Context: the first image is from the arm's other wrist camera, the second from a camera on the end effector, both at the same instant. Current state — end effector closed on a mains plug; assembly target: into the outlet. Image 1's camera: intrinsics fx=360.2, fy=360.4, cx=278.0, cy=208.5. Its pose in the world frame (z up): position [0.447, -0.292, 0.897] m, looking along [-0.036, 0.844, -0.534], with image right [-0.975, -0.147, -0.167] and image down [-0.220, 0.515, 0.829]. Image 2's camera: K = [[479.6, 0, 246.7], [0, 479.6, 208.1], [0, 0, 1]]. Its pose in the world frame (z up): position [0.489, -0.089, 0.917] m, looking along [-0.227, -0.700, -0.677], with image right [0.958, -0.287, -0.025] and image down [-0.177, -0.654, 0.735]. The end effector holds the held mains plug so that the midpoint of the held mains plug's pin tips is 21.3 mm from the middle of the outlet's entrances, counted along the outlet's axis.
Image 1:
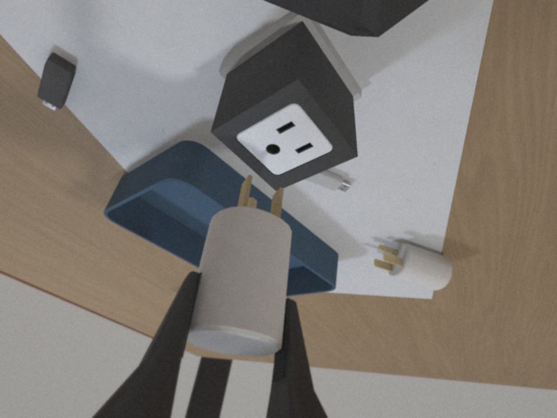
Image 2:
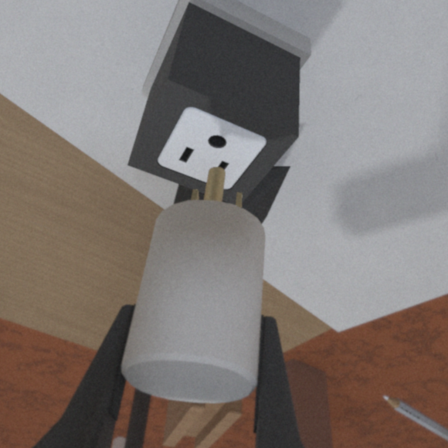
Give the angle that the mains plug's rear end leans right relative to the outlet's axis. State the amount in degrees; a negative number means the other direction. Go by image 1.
-1

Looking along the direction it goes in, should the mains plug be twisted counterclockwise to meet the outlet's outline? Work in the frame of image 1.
No.

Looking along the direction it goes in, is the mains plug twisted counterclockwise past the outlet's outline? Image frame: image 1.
Yes.

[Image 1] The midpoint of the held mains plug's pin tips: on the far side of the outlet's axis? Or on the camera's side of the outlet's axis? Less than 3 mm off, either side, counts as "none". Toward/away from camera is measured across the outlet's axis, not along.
Far side

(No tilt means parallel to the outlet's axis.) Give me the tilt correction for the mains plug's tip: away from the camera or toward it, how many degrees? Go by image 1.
Away from the camera, 2°
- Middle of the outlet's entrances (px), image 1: (284, 143)
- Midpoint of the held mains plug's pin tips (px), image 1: (257, 192)
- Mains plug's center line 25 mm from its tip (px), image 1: (247, 250)
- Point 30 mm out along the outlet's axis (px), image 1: (278, 202)
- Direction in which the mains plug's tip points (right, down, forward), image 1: [0.10, -0.81, 0.57]
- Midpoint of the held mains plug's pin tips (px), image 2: (217, 185)
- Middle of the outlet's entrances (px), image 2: (210, 152)
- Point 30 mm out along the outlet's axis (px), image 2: (197, 227)
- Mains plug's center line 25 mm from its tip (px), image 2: (206, 259)
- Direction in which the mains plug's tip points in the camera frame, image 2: [0.07, -0.78, 0.63]
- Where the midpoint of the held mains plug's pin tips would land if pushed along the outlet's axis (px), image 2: (225, 132)
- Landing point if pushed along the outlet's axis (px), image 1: (263, 153)

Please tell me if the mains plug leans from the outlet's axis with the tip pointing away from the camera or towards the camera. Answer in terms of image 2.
Away

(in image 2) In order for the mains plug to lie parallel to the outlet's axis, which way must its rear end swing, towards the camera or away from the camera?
Away
